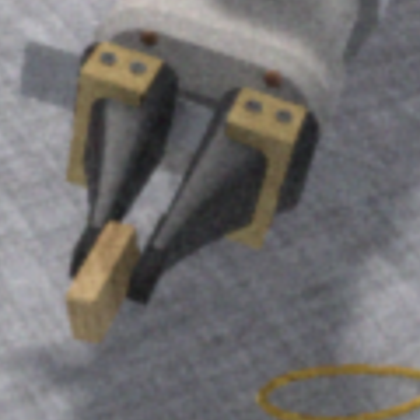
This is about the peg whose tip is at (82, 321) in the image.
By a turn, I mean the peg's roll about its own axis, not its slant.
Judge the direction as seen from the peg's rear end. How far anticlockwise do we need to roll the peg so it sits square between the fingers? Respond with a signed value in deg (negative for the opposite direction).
16.1
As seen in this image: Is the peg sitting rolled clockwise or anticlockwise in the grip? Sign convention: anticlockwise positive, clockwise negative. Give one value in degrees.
16.1
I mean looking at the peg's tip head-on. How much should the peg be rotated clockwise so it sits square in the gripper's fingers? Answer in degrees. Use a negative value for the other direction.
16.1
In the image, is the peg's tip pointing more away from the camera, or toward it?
Toward
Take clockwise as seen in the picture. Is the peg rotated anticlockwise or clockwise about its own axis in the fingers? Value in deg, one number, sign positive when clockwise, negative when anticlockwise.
-16.1
